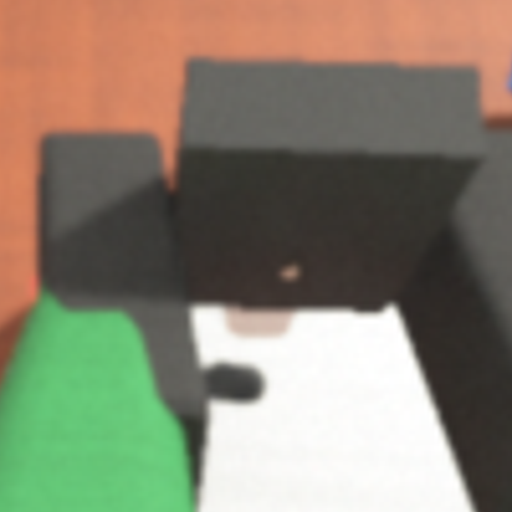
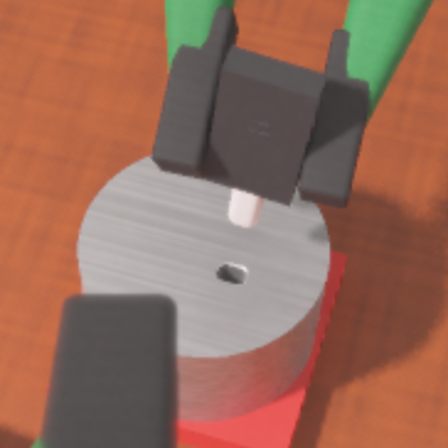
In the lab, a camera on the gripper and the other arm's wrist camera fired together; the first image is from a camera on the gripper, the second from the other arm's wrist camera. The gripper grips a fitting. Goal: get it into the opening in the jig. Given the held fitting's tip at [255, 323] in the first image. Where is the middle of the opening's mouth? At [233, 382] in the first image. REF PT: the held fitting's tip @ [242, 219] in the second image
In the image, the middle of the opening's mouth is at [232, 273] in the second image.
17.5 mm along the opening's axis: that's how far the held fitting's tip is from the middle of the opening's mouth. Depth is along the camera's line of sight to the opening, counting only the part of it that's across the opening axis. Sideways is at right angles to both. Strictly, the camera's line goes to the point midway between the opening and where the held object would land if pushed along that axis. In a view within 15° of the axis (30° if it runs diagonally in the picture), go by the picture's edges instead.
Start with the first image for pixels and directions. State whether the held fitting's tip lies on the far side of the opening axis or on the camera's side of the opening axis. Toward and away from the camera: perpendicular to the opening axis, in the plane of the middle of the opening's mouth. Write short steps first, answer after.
The first image: leading end at [255, 323], opening at [233, 382]
The second image: leading end at [242, 219], opening at [232, 273]
Let g be the gap along the axis, d the offset away from the first image's camera, and s the offset to the right in the first image
s ≈ -0.5 mm
In the first image it looks 5.0 mm out along the axis: 0.36 g + 0.93 d + 0.01 s = 5.0
In the second image it looks 9.8 mm out along the axis: 0.53 g - 0.66 d + 0.53 s = 9.8
Solving: g = 17.3 mm, d = -1.3 mm
Answer: Camera's side
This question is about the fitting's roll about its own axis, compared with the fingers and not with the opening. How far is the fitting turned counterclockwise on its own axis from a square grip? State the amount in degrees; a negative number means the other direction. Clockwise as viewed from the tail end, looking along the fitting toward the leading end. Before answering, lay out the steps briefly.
Across its leading end, its midline runs from [226, 322] to [284, 324]
Square in the fingers, that would run from [226, 324] to [284, 322]
So it's rolled about 4° clockwise
Answer: -4
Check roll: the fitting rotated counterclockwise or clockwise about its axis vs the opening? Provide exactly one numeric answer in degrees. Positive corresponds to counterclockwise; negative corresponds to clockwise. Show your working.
Across its leading end, its midline runs from [226, 322] to [284, 324]
Matched to the opening, that would run from [226, 322] to [284, 324]
So it's rolled about 0°
Answer: 0
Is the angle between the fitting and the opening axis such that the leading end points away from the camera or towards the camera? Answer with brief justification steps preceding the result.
Leading end at [255, 323]
30 mm back along its center line: [310, 167]
If it were straight, that would be at [344, 141]
The difference has a component of 37.3 px towards the camera
At about 14.57 px/mm, that's 37.3 / 14.57 = 2.6 mm
Its tail end leans asin(2.6 / 30) = 5° that way, so its leading end points away from the camera
Answer: Away
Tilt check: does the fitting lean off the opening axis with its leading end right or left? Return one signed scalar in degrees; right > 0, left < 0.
2
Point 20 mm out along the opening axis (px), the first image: [274, 301]
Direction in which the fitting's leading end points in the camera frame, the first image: [0.07, 0.39, 0.92]
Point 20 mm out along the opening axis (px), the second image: [236, 214]
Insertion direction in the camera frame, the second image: [-0.01, 0.46, 0.89]
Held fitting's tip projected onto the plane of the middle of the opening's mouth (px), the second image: [238, 270]
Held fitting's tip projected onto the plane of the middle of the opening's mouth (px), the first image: [222, 391]
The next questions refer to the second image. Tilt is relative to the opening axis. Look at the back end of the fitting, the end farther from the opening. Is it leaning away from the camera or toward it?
Away
